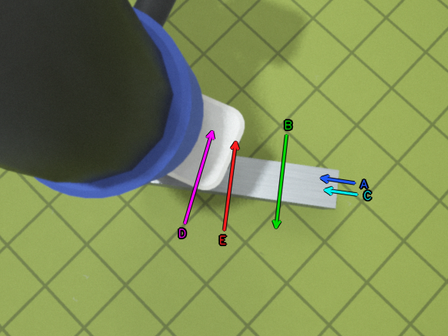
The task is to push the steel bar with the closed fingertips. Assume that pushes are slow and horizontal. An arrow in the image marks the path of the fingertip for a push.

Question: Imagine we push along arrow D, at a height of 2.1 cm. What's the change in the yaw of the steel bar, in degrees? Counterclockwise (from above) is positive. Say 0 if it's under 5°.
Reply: -39
